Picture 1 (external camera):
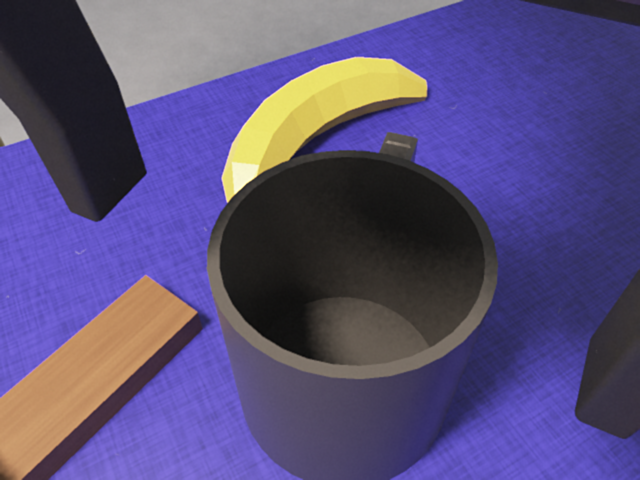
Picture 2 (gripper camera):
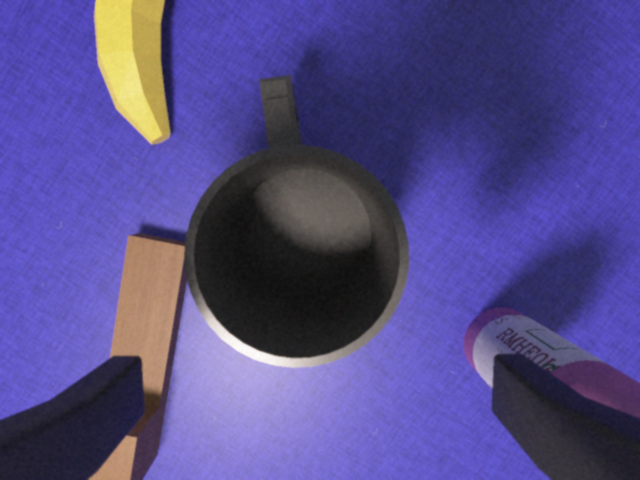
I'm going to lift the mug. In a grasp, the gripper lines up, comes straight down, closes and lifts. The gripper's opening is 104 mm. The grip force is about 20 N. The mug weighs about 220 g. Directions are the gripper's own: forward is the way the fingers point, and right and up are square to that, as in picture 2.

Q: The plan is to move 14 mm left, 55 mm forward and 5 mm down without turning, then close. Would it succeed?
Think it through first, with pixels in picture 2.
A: Open fingertips: [165, 338] and [406, 337]
Their height above the table: 62 mm
Way in: clear.
The fingers overlap it by 24 mm from their tips.
They meet a corner or a slope.
That's too steep for friction to hold.
Answer: No.

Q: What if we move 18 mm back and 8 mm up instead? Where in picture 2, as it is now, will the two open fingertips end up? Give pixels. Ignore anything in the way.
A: [112, 389] and [522, 387]

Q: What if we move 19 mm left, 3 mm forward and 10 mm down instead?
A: [88, 411] and [426, 410]

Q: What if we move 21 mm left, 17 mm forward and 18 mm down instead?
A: [106, 412] and [408, 411]

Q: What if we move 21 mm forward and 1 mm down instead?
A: [169, 360] and [466, 359]

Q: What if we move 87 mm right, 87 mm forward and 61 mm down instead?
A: [384, 419] and [581, 418]
